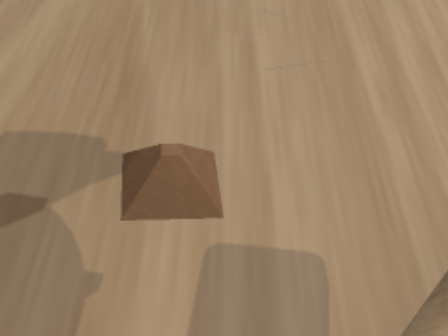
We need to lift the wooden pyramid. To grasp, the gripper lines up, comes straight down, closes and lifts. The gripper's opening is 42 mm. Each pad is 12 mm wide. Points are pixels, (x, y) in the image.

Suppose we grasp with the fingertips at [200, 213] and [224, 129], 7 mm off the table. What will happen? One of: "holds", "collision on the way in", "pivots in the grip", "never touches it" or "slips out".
slips out
